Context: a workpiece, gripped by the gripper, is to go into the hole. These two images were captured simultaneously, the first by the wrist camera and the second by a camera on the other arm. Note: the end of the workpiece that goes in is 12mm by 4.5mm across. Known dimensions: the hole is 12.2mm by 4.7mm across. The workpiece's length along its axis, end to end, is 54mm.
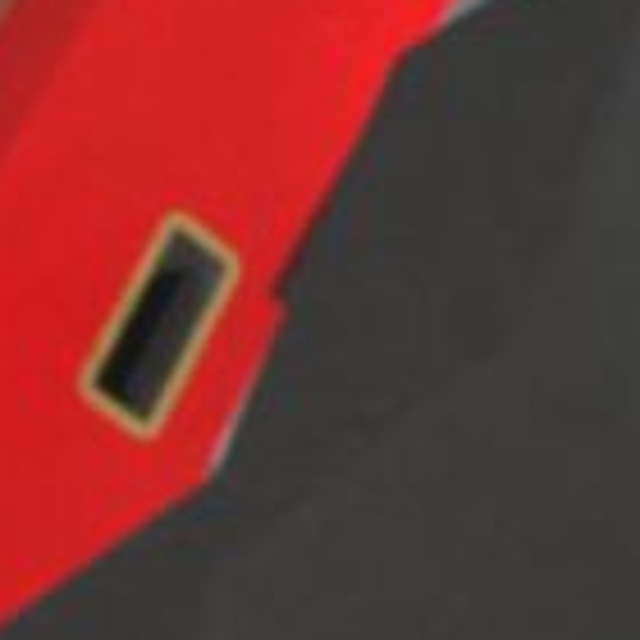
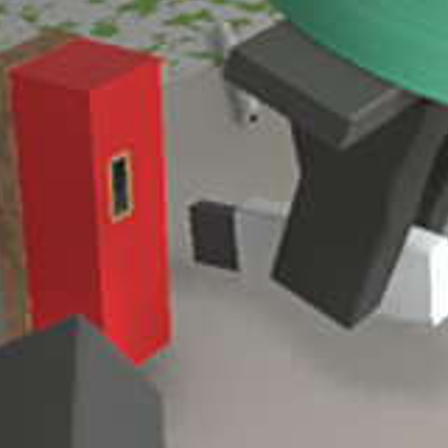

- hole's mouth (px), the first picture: [160, 324]
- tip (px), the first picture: [341, 229]
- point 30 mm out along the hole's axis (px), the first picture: [421, 281]
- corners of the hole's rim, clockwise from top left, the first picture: [176, 224], [229, 266], [146, 426], [89, 385]
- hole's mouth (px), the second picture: [119, 186]
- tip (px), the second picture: [197, 230]
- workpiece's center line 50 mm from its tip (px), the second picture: [422, 277]
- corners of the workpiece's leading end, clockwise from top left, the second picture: [187, 207], [200, 198], [206, 254], [193, 263]
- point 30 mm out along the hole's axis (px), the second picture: [243, 224]
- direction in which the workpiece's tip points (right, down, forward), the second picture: [-0.80, -0.20, 0.56]
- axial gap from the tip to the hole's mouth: 18.8 mm
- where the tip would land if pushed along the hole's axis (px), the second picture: [122, 207]
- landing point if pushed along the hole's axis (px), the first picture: [189, 260]
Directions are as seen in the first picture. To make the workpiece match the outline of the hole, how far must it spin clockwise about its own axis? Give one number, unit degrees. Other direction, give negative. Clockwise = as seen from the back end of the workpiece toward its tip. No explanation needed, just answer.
0
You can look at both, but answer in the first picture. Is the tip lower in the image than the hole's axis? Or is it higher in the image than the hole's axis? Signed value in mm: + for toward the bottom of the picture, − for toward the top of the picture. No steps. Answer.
-3.7
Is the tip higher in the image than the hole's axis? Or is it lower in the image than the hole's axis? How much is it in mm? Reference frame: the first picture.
higher, 3.7 mm
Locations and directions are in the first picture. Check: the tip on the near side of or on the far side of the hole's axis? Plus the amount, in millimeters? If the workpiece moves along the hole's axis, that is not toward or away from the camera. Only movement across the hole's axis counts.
far side, 2.9 mm
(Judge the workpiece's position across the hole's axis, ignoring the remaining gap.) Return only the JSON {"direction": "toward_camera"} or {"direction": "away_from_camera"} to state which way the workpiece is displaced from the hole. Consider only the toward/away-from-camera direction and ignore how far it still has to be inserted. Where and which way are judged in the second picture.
{"direction": "away_from_camera"}
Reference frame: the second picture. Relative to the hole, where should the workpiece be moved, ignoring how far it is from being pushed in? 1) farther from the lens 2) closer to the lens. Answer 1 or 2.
2
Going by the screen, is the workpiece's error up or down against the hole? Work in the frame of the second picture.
The error is down on the screen.
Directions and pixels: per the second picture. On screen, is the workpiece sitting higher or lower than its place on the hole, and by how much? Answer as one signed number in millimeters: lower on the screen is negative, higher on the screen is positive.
-3.8 mm
